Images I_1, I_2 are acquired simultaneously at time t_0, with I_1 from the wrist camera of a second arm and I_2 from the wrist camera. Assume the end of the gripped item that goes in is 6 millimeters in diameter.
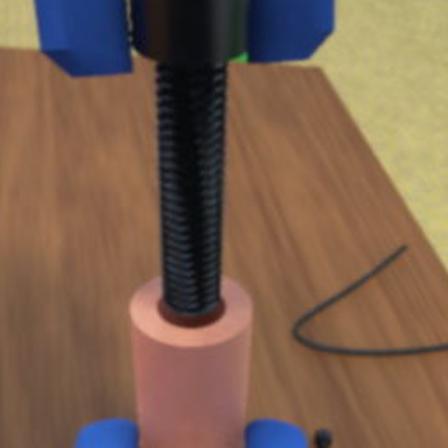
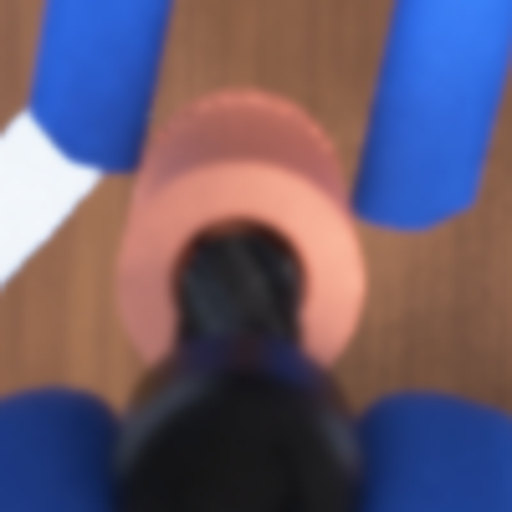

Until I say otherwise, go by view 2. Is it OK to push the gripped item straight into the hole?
Yes. It's lined up and straight, so guide it straight in.
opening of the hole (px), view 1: x=191, y=306
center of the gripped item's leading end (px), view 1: x=191, y=299
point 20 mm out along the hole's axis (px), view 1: x=191, y=114
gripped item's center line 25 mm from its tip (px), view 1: x=191, y=41
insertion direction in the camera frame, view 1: [0.00, 0.72, 0.70]
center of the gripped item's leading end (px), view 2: x=239, y=288
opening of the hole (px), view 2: x=239, y=284
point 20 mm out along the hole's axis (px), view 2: x=238, y=402
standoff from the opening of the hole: 0.9 mm
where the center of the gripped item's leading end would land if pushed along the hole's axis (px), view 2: x=239, y=284
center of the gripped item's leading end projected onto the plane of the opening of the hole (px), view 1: x=191, y=306
